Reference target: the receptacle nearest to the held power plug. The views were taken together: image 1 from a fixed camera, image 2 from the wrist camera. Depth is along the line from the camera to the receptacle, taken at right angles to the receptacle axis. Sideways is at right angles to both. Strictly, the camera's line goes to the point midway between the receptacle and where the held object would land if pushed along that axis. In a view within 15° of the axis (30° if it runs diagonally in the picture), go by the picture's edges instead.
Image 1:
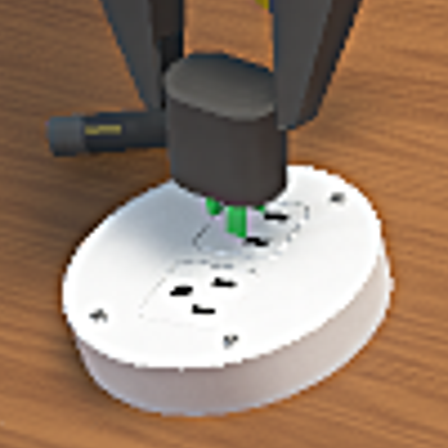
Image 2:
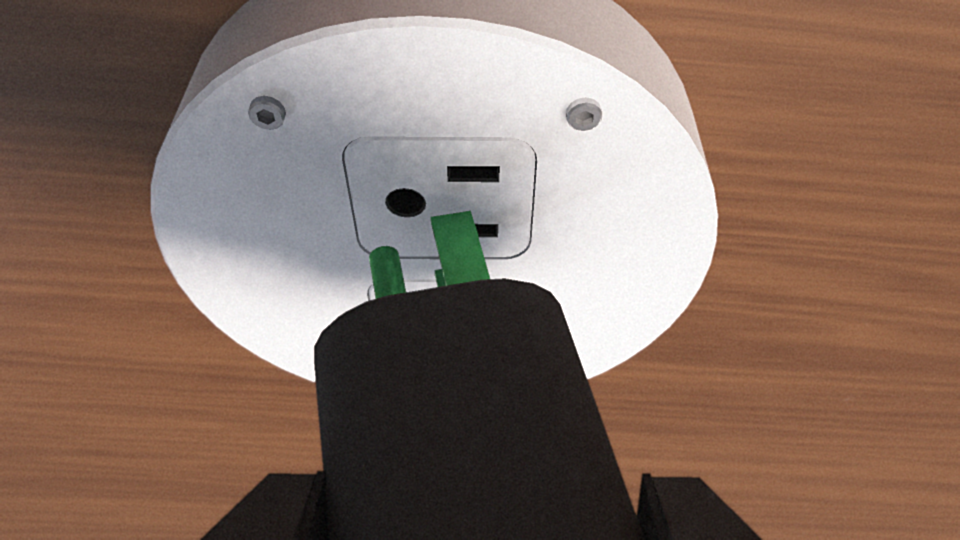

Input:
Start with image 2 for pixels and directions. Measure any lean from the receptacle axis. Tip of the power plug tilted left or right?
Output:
Left

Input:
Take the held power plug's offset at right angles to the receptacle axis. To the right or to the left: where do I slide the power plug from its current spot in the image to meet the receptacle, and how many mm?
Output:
To the right, 3.0 mm

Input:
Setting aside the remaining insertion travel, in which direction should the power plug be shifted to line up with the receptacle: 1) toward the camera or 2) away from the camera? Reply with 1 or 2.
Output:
1

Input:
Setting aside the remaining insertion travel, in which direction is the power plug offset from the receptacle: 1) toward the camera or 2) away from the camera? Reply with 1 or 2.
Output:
2
